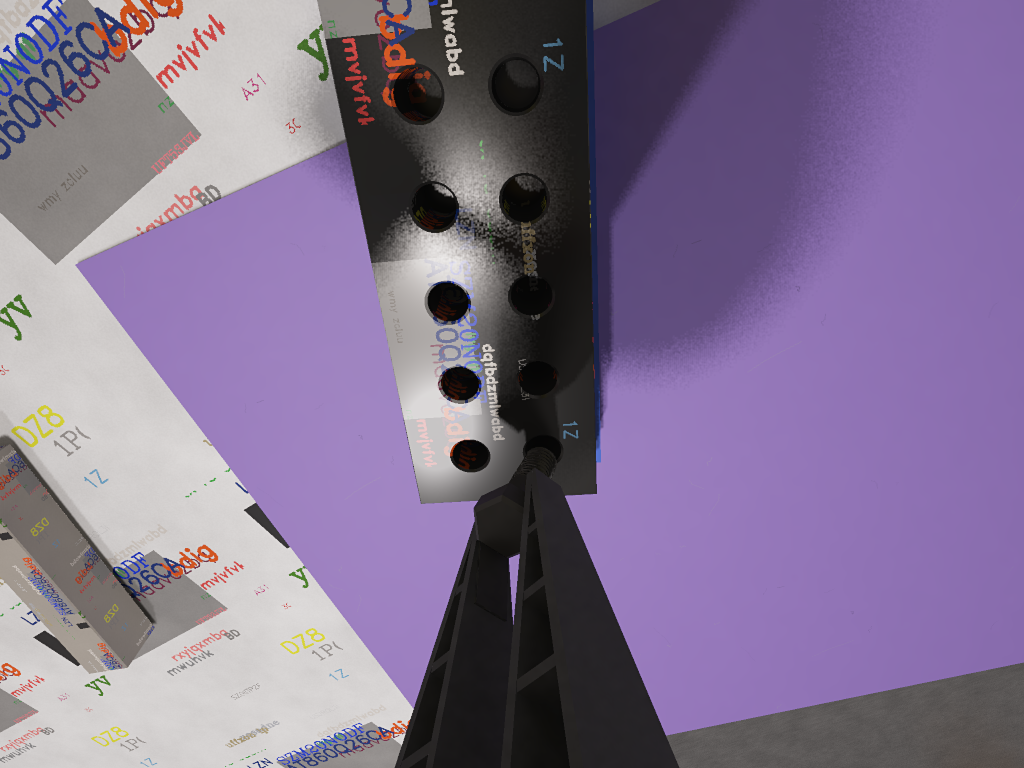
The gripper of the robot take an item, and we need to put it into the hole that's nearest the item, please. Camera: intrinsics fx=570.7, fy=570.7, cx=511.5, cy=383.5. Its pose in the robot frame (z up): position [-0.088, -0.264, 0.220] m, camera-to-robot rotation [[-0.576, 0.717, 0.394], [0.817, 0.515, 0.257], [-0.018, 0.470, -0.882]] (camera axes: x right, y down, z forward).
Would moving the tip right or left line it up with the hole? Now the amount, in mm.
Right, 1 mm

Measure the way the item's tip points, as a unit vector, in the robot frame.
[-0.06, 0.30, -0.95]

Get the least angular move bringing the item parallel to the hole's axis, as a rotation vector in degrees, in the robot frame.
[-17, -3, 0]

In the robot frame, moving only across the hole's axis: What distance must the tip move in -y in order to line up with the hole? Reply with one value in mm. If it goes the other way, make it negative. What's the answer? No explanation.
0

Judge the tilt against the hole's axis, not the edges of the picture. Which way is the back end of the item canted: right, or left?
It's canted left.

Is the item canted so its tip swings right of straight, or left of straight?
Right

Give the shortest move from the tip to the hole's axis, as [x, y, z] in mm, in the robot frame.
[-1.1, 0.1, 0.0]

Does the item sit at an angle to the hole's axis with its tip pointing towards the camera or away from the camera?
Away

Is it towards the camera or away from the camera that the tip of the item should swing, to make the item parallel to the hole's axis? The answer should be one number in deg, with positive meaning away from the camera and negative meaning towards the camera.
-9
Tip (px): (541, 461)
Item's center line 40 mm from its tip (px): (507, 523)
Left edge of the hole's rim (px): (525, 452)
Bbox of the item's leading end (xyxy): [525, 446, 557, 475]
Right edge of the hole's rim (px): (561, 450)
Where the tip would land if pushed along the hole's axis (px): (541, 453)
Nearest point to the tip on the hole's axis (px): (543, 459)
